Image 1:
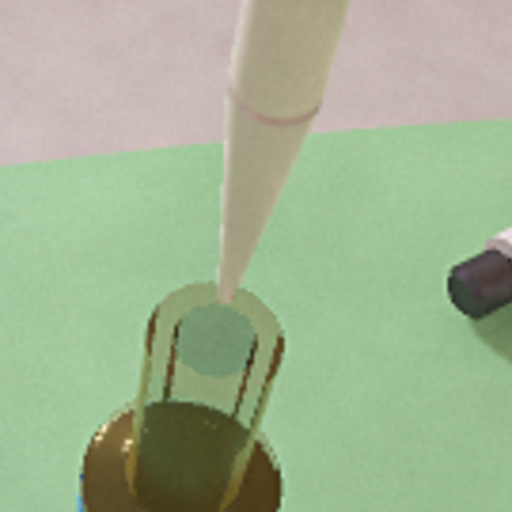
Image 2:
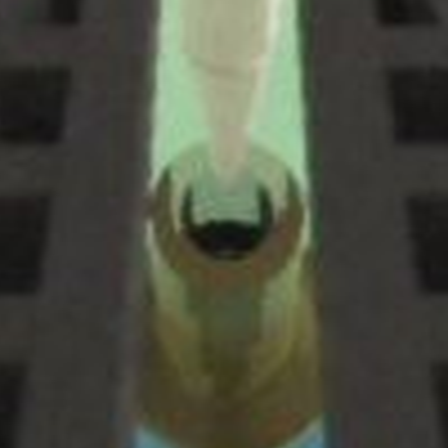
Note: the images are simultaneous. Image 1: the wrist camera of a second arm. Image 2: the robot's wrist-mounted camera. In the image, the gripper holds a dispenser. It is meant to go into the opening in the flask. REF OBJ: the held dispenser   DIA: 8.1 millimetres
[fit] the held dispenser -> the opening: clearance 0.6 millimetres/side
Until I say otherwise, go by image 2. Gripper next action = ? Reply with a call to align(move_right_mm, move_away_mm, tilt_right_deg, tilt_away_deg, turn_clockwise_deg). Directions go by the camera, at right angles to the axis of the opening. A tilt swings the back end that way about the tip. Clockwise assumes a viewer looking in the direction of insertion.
align(0.0, 0.0, 0, 0, 0)
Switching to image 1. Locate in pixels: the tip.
(225, 297)
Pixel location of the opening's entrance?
(215, 339)
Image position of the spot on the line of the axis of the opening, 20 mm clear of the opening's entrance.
(239, 235)
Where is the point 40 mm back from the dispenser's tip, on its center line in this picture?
(288, 32)
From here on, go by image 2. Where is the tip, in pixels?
(226, 179)
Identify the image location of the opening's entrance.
(226, 212)
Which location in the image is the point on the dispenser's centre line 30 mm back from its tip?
(226, 42)
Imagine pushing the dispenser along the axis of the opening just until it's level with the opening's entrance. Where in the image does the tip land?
(226, 212)
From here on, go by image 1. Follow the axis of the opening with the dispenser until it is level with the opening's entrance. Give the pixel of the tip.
(215, 340)
